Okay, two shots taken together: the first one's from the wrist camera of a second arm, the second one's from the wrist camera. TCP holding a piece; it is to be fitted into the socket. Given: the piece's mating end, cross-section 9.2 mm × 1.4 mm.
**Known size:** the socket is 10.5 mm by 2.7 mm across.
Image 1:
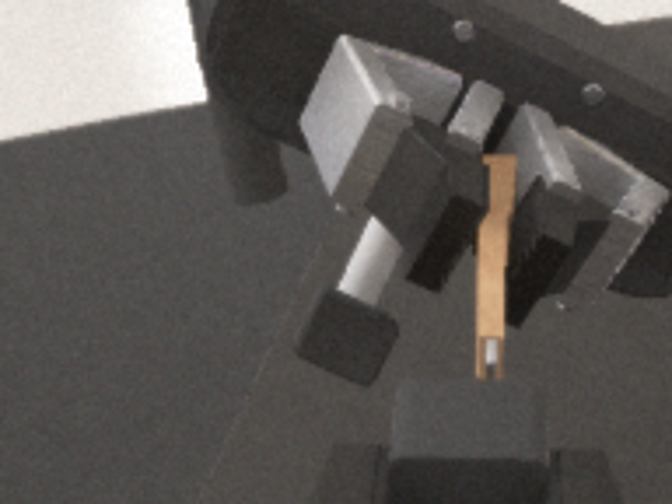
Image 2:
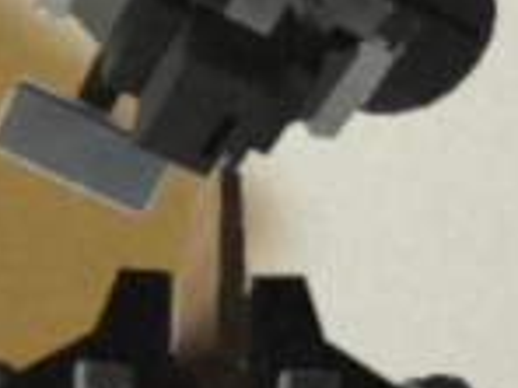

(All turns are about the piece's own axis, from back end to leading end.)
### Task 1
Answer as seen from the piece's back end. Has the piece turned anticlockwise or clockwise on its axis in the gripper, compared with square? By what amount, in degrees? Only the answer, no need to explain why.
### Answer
26° clockwise

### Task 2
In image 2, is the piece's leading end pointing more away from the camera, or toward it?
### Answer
away

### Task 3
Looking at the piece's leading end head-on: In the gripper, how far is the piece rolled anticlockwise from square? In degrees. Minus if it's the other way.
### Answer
26

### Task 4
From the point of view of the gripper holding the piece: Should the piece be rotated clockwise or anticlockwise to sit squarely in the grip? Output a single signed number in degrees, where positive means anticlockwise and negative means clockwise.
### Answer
26

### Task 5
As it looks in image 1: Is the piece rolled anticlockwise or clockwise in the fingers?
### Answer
anticlockwise
